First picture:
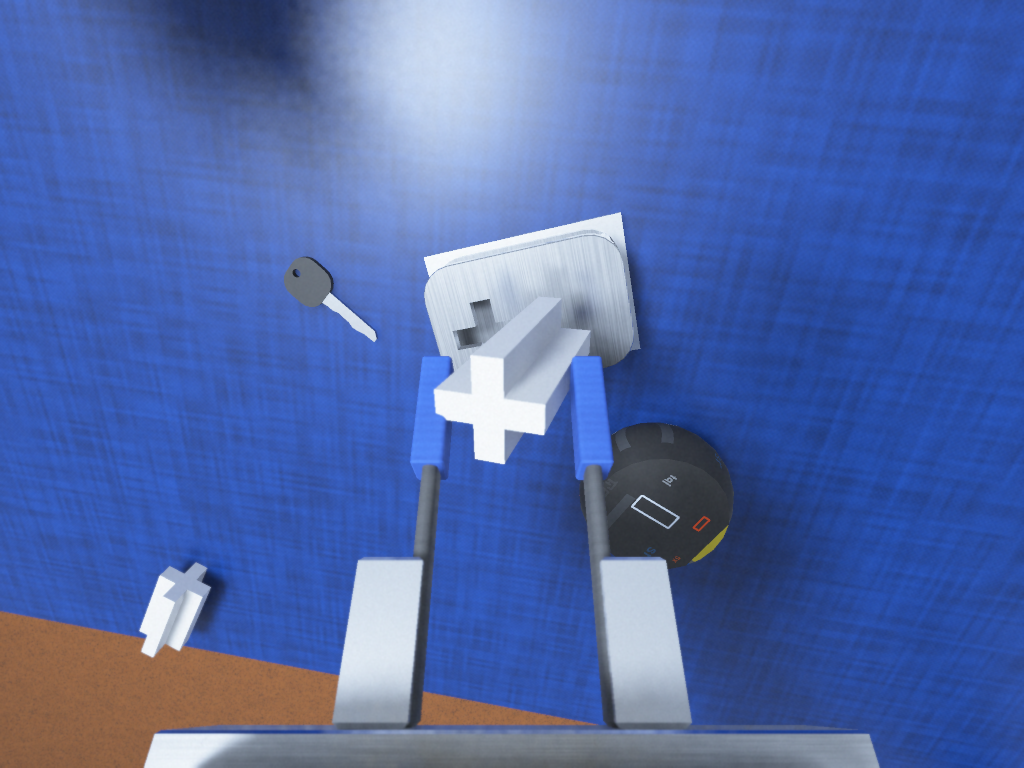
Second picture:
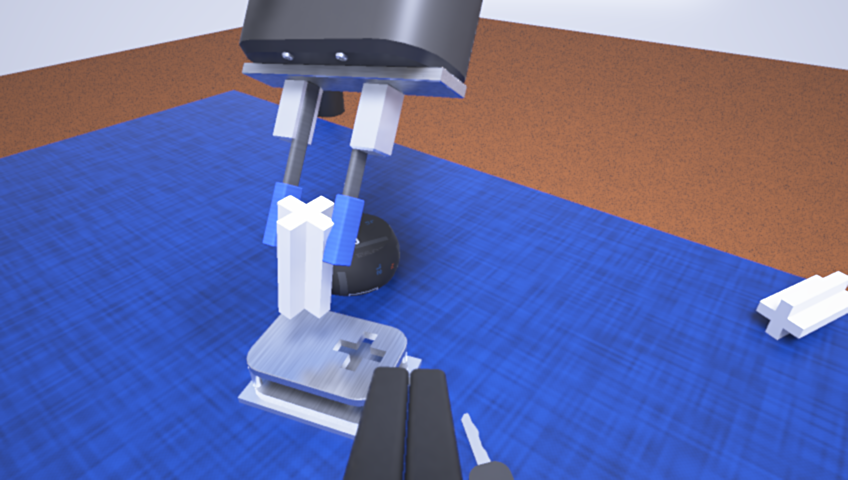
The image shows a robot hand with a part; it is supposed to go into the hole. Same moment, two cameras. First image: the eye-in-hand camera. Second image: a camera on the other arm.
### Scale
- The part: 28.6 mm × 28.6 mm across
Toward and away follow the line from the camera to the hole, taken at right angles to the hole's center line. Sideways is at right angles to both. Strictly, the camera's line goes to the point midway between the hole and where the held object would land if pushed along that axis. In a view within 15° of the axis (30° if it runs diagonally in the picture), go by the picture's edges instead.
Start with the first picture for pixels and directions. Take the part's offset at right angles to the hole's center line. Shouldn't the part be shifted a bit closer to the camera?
No
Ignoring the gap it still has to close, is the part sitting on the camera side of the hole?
Yes
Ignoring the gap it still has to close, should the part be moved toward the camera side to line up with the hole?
No
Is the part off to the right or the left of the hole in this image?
The right
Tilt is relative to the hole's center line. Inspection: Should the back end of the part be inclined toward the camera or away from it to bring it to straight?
The back end should be inclined 5° toward the camera.
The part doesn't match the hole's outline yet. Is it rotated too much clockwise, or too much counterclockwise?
It's rotated too much clockwise.
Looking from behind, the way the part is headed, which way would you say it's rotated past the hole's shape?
Clockwise.
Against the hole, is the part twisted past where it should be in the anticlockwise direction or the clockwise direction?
clockwise
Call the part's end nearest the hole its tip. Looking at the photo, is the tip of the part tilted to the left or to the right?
To the right.
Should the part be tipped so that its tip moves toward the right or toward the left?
Its tip should move toward the left.
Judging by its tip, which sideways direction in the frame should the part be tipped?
Left
